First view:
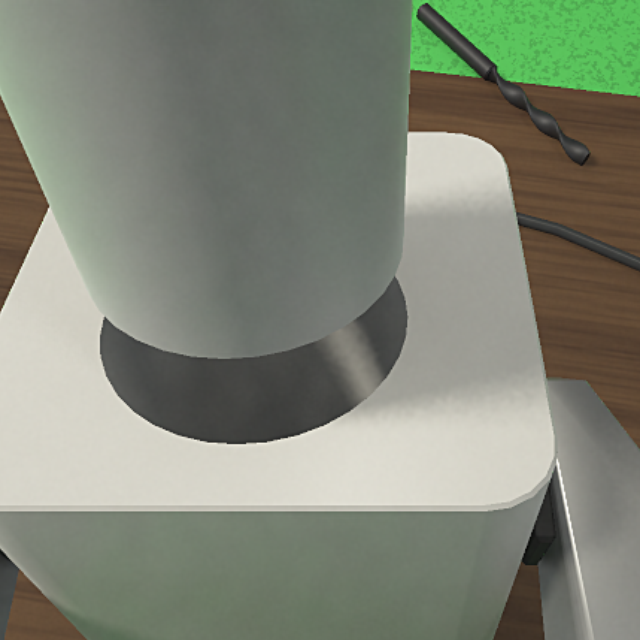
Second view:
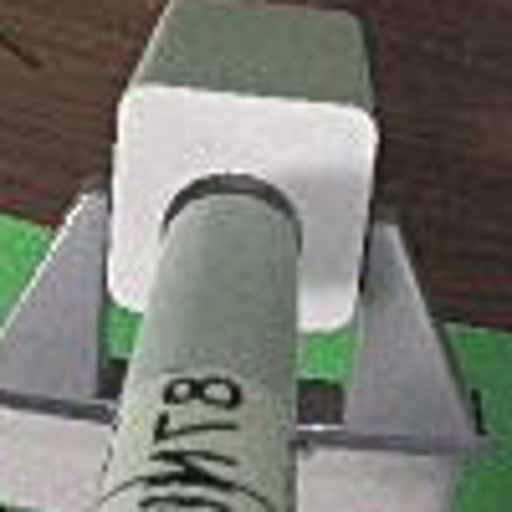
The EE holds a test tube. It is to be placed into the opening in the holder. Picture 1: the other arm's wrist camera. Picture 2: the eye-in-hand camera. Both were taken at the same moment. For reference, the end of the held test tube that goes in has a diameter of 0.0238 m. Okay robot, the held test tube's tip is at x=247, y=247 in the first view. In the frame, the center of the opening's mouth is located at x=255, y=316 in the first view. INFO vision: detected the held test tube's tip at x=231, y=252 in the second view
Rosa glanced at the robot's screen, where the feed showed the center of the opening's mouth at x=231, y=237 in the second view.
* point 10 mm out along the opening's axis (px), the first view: x=237, y=221
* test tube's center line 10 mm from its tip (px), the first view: x=225, y=130
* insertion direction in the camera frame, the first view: [0.00, 0.63, 0.78]
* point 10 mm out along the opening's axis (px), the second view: x=228, y=260
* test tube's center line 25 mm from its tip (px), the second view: x=221, y=319
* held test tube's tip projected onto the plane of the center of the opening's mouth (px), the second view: x=233, y=235
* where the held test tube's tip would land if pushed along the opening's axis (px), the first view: x=260, y=314
